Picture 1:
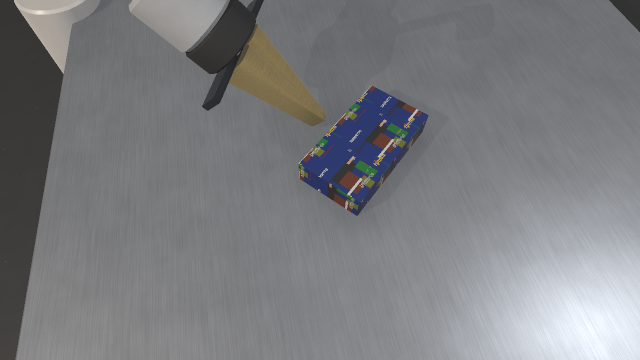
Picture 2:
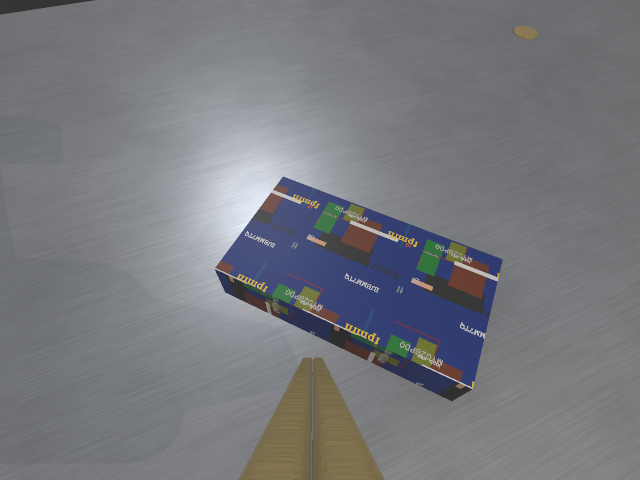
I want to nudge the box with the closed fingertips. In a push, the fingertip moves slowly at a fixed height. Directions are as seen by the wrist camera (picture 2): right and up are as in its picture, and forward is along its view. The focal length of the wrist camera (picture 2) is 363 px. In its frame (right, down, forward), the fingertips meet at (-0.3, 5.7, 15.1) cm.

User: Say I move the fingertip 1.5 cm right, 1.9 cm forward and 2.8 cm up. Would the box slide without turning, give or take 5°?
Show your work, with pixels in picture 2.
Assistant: The push goes from (312, 376) to (346, 300).
In picture 2, it goes mostly up.
The center of mass is at (358, 276).
The push's line passes through the center of mass.
Pushing up, through the center of mass, slides it with almost no turn.
Answer: Yes
